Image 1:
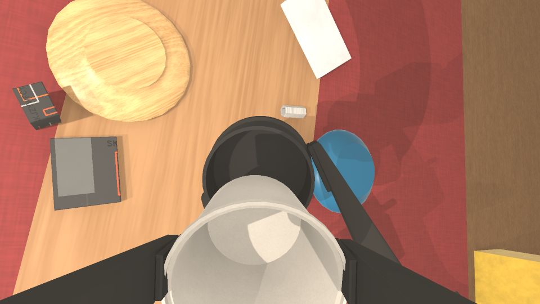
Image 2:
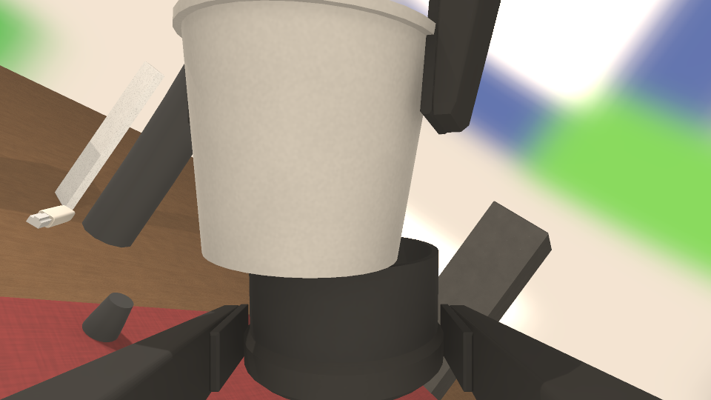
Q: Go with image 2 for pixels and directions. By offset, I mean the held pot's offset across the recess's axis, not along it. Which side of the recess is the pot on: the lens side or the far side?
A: the lens side

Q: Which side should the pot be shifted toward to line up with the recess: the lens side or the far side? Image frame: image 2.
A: the far side

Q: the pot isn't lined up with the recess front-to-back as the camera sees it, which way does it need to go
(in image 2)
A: back, away from the camera

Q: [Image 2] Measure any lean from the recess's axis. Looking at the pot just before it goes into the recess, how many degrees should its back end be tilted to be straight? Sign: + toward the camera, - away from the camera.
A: -2°

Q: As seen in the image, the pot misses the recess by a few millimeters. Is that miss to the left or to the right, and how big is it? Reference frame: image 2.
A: To the left, 9.9 mm

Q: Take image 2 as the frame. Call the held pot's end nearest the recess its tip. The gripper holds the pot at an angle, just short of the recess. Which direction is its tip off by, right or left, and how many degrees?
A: Left, 3 degrees

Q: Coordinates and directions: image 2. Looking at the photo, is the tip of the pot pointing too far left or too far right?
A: It's pointing too far left.
